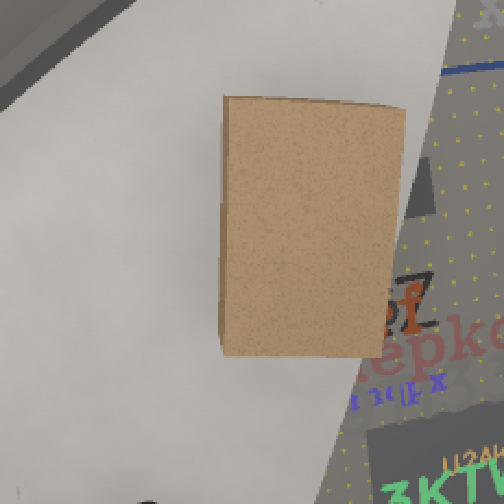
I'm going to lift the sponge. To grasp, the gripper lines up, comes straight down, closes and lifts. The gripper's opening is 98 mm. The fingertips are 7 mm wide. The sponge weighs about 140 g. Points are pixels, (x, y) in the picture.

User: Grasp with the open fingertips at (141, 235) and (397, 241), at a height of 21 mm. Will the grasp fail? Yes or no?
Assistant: Yes
